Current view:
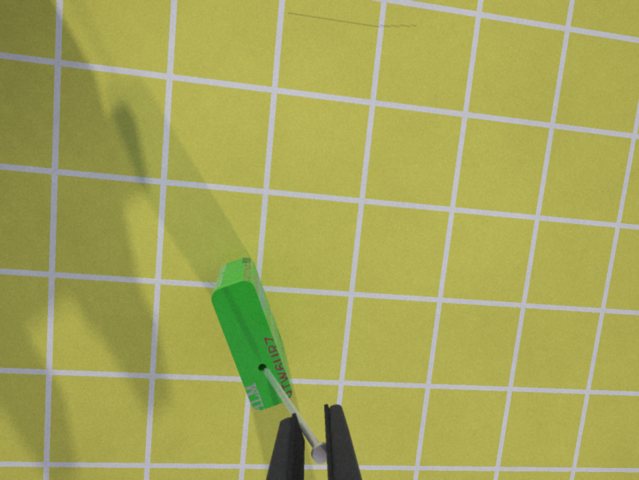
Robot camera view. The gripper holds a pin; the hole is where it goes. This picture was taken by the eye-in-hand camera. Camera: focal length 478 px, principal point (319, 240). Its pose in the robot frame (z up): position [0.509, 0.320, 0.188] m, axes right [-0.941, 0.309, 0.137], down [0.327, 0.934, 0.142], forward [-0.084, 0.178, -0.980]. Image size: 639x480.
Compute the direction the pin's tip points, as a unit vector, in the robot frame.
[0.21, -0.02, -0.98]
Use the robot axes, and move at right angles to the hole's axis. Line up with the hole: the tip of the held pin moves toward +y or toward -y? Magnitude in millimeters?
0.0 mm
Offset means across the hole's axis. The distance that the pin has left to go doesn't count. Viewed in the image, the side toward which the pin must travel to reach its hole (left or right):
Left
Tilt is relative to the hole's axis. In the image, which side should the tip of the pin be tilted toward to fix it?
Right
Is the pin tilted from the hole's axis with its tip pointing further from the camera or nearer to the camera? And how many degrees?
Further, 2°
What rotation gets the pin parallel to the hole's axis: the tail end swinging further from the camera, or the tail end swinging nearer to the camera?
Further
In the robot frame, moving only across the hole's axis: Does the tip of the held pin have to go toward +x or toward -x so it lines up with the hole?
+x
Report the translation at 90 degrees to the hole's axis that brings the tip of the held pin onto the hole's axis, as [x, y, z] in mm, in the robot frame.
[0.7, 0.0, 0.0]
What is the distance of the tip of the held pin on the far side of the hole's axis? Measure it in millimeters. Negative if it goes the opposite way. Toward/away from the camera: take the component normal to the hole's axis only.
-0.2
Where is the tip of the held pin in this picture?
(264, 368)
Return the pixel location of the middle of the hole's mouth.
(262, 367)
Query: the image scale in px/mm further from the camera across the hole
3.0
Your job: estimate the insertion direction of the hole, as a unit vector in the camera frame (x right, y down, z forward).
[-0.14, -0.14, 0.98]
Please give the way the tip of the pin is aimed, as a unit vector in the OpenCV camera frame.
[-0.34, -0.09, 0.94]
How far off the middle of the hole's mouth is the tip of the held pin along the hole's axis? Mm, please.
1.1 mm
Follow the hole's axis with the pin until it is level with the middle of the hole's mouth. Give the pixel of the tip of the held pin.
(264, 367)
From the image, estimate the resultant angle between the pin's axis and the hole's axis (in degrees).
12°
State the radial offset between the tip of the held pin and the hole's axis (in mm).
0.7 mm
